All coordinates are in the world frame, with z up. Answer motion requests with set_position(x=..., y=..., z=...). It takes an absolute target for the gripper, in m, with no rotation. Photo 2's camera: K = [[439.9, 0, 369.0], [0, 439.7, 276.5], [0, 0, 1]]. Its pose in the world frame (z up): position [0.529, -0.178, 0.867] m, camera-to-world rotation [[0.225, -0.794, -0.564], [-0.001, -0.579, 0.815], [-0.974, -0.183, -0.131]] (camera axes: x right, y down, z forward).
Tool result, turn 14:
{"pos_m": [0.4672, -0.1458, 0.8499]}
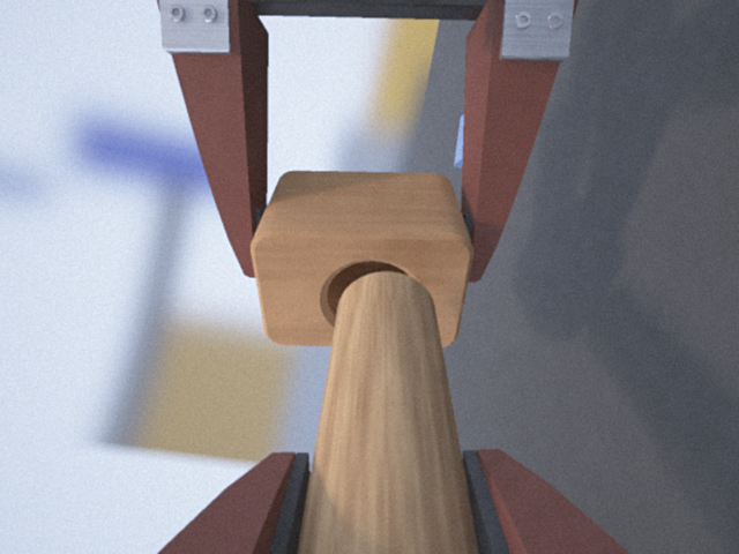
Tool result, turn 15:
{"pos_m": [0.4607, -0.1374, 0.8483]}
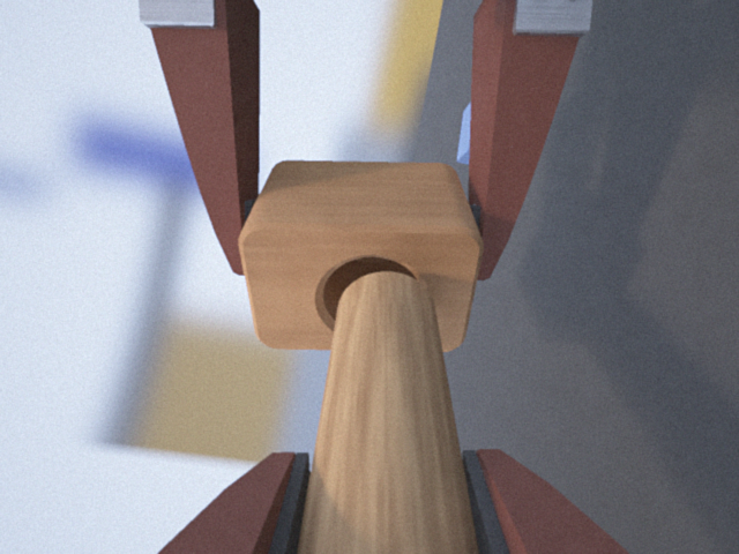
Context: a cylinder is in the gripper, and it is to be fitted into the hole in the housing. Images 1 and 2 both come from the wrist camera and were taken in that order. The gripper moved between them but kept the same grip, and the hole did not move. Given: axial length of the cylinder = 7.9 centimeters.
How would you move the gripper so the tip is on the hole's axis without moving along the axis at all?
set_position(x=0.4589, y=-0.1373, z=0.8516)
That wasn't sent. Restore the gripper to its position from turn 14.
set_position(x=0.4672, y=-0.1458, z=0.8499)
